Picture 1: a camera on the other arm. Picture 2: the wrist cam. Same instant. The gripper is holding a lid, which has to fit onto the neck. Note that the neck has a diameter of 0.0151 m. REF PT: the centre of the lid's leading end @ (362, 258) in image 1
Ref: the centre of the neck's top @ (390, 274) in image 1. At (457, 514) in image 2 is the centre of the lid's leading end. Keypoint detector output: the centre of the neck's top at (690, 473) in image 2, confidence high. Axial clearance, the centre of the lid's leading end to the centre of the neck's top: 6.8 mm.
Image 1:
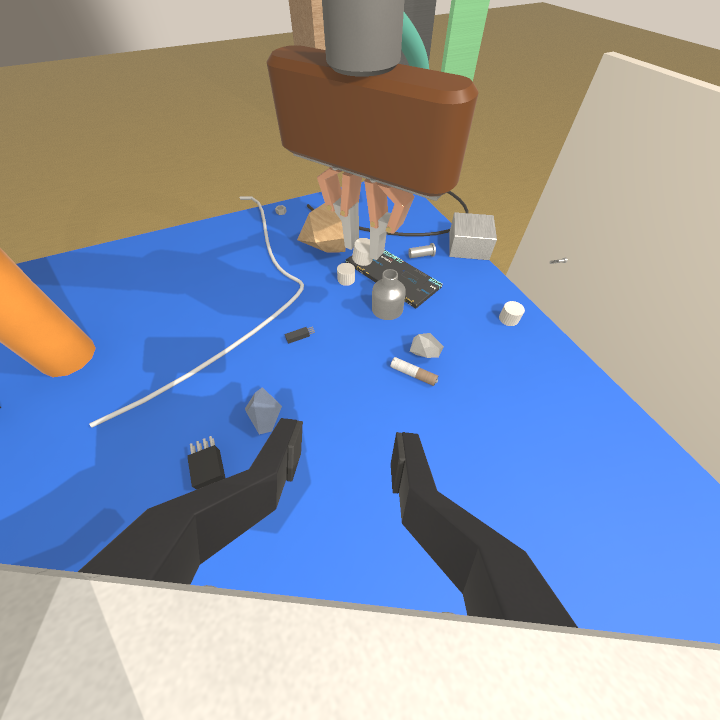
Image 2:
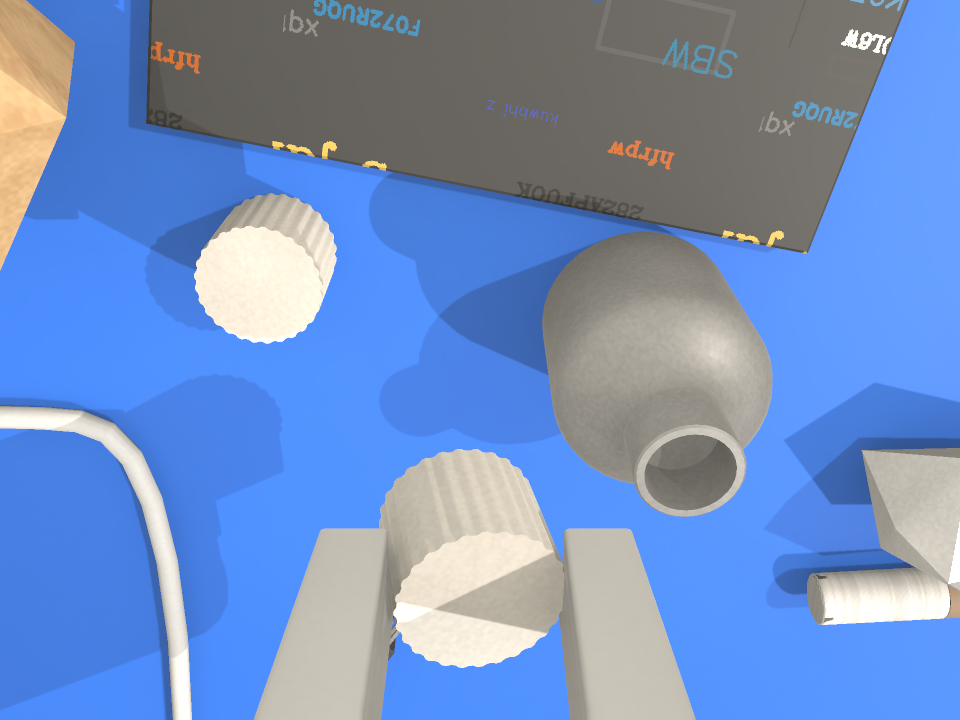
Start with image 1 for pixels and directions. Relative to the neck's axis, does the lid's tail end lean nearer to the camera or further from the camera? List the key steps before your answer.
If it were straight, the lid would be seen about 52° from end-on
It's seen about 46° from end-on
Its tail end leans 52 - 46 = 6° nearer to the camera, so its leading end points further from the camera
Answer: nearer
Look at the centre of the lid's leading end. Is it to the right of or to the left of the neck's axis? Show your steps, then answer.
Leading end at (362, 258), neck at (390, 274)
Gap along the axis ≈ 6.8 mm
Pushed straight on, it lands at (362, 263)
Its miss has a component of 28.3 px to the left
Scale that way ≈ 1.02 px/mm
Offset = 28.3 / 1.02 = 27.7 mm
Answer: left
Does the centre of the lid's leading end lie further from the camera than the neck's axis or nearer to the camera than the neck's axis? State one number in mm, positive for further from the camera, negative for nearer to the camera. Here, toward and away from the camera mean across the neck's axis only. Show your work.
Image 1: leading end at (362, 258), neck at (390, 274)
Image 2: leading end at (457, 514), neck at (690, 473)
Let g be the gap along the axis, d the offset away from image 1's camera, and s the offset to the right in image 1
s ≈ -27.8 mm
In image 1 it looks 13.5 mm out along the axis: 0.76 g + 0.65 d + 0.04 s = 13.5
In image 2 it looks -4.0 mm out along the axis: 0.61 g - 0.79 d - 0.11 s = -4.0
Solving: g = 7.0 mm, d = 14.3 mm
Answer: 14.3
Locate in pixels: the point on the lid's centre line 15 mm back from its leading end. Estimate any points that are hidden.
(364, 246)
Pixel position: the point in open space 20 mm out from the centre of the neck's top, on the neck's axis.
(391, 257)
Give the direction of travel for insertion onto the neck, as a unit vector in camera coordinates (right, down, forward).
[0.01, 0.58, 0.82]
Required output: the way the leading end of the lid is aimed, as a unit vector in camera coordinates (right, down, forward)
[-0.15, 0.47, 0.87]
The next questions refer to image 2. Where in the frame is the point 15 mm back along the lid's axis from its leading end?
(480, 595)
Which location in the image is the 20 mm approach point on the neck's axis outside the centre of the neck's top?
(726, 574)
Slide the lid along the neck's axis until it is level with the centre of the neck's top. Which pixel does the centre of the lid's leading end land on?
(458, 482)
